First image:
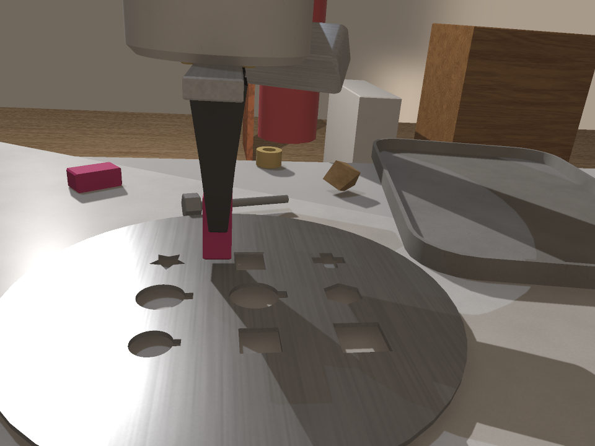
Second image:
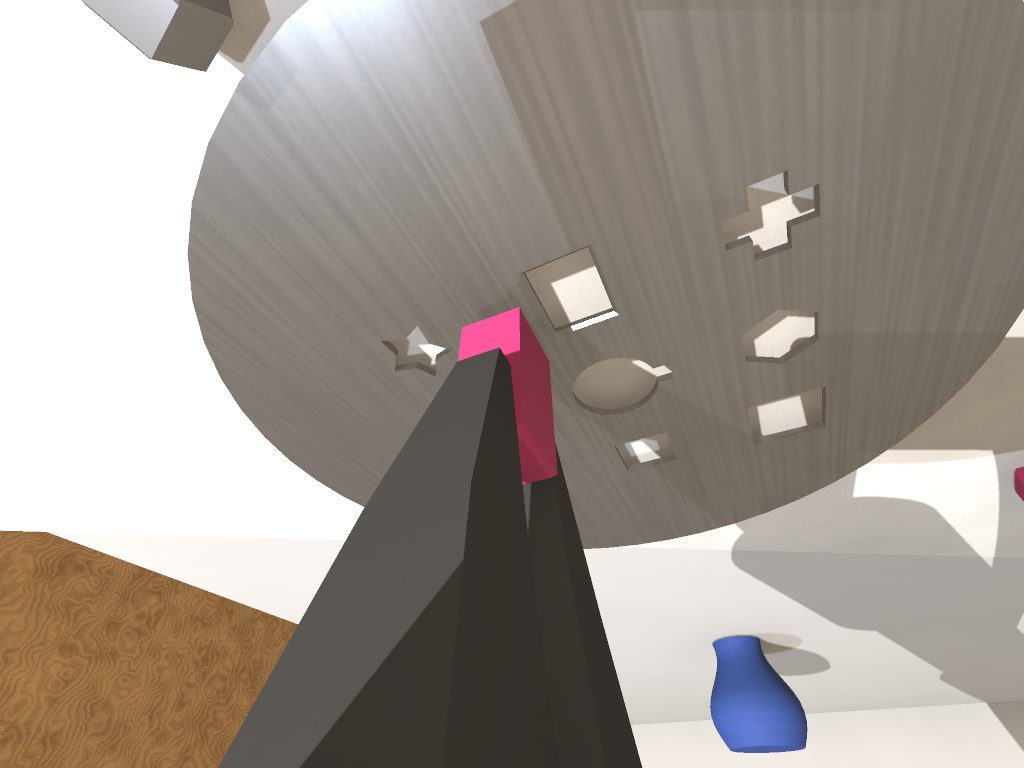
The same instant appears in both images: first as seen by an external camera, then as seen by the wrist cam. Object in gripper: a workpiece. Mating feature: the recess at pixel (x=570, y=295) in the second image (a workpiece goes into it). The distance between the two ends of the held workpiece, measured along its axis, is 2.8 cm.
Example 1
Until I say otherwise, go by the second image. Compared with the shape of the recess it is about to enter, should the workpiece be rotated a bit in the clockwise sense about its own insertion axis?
No
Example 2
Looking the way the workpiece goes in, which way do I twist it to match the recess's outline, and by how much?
Counterclockwise, 2°
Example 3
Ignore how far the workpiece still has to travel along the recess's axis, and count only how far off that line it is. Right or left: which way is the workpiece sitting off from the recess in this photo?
left
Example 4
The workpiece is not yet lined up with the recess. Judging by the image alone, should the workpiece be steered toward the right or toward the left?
Toward the right
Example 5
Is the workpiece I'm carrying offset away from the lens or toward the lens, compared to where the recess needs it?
It's offset away from the lens.
